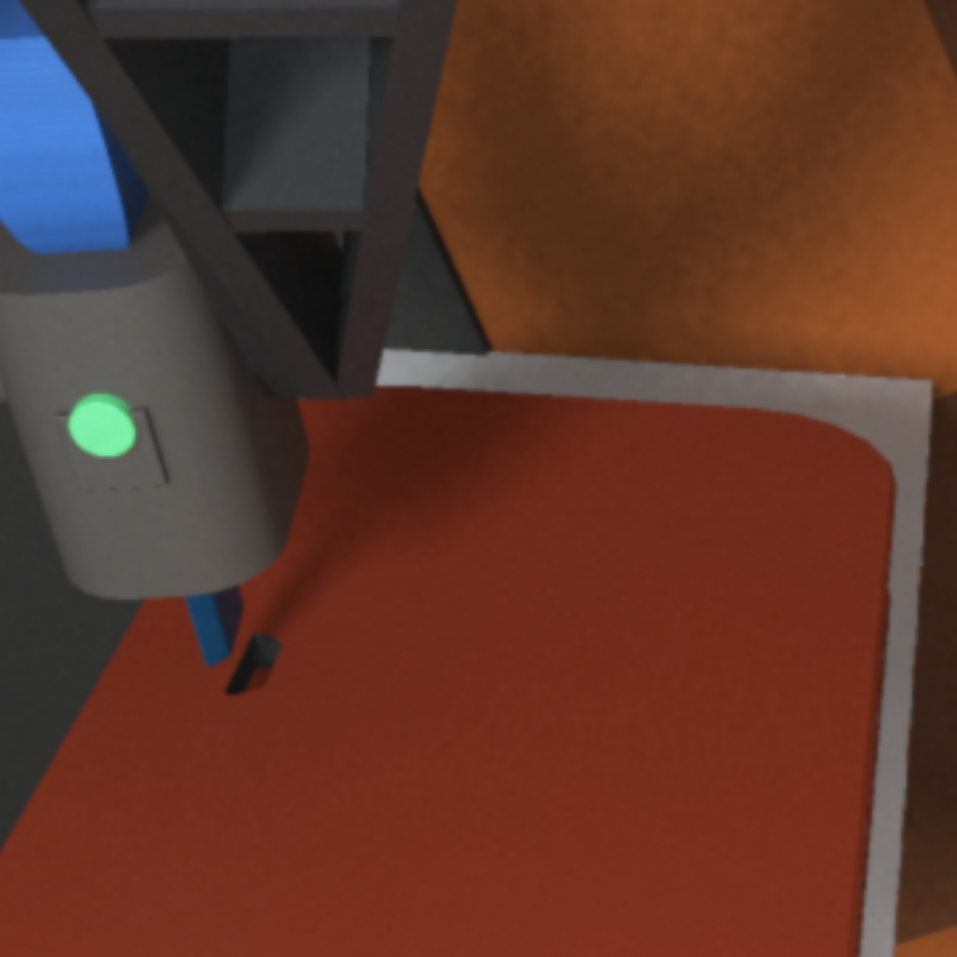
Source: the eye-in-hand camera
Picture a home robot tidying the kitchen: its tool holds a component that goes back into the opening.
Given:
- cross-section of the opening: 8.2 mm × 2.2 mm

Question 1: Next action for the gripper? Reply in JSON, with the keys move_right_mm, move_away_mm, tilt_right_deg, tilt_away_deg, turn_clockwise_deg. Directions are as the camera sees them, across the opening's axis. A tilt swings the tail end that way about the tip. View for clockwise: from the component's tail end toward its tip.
{"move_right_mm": 1.5, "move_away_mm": -0.2, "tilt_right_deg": 9, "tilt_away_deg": 8, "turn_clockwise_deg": 2}

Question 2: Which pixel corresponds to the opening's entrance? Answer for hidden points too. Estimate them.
x=256, y=664

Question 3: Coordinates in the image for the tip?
x=227, y=632

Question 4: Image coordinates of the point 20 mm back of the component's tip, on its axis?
x=146, y=359

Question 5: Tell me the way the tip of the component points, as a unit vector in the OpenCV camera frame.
[0.05, 0.74, 0.67]

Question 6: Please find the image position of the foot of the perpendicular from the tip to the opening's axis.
x=253, y=632

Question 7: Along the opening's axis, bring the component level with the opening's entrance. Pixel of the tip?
x=230, y=664
